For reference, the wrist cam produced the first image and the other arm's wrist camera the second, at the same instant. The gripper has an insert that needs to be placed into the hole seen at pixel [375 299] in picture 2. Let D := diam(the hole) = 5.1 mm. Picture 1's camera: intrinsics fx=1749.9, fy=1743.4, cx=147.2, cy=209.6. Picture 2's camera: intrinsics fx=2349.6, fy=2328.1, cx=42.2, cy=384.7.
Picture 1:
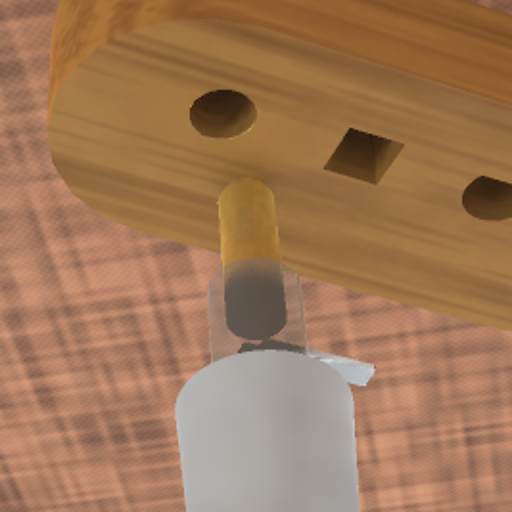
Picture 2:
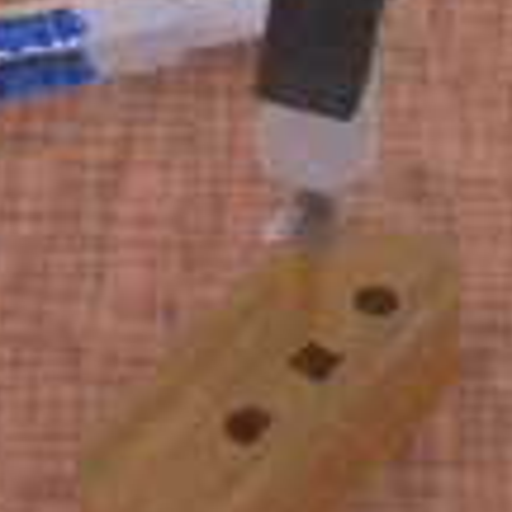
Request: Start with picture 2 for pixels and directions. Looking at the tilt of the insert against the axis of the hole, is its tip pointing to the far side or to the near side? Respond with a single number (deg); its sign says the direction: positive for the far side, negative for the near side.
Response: 1
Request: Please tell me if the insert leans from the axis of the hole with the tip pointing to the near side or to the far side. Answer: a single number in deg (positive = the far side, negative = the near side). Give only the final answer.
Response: 1
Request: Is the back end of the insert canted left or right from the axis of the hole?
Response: right
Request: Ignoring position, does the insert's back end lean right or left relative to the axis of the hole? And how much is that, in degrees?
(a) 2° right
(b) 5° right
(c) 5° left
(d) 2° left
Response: a
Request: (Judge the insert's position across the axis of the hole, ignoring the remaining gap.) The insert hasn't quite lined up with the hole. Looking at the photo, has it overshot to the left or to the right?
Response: It has overshot to the left.
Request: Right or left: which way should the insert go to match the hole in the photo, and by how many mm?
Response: Right, 8 mm
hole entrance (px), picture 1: (222, 115)
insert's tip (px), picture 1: (245, 194)
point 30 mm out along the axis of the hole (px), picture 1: (240, 427)
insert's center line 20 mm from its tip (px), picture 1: (262, 386)
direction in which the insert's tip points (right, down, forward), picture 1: [-0.02, -0.69, 0.72]
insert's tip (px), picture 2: (306, 294)
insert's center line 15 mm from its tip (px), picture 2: (313, 198)
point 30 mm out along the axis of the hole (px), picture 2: (387, 97)
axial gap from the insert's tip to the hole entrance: 1 mm
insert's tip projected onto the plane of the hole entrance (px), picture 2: (306, 300)
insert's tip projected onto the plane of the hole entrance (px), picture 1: (245, 184)
